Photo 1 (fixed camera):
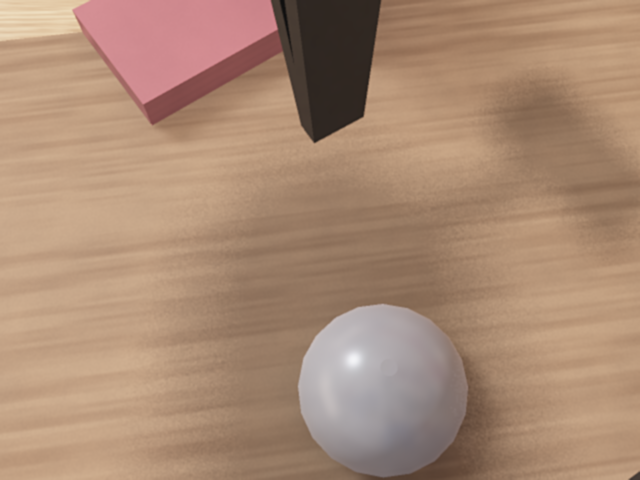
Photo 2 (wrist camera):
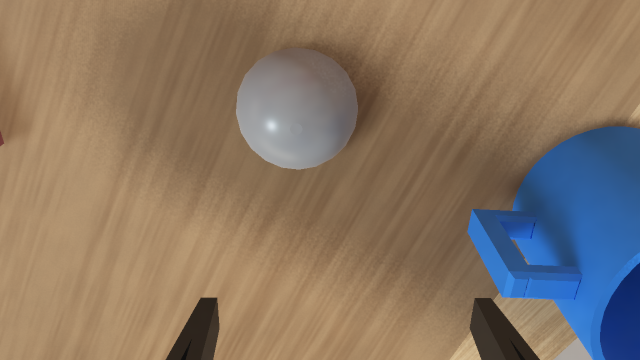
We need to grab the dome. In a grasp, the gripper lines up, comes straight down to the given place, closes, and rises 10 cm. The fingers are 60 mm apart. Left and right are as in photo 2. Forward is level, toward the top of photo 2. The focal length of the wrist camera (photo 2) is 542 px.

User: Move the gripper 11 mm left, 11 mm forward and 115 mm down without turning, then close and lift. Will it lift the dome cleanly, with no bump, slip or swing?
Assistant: No

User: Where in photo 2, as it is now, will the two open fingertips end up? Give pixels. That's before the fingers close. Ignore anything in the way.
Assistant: [229, 114] and [372, 116]

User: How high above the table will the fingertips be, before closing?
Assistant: 18 mm

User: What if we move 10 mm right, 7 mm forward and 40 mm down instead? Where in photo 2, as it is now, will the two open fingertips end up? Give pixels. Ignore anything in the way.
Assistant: [271, 205] and [472, 206]

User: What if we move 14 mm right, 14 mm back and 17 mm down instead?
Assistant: [284, 313] and [500, 313]

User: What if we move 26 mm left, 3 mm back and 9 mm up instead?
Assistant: [96, 350] and [367, 349]

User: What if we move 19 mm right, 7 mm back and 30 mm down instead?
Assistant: [300, 264] and [504, 265]

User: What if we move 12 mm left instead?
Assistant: [167, 313] and [422, 313]

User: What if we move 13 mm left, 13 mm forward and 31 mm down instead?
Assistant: [183, 204] and [400, 205]

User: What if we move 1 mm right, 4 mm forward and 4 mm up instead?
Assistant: [218, 309] and [483, 309]
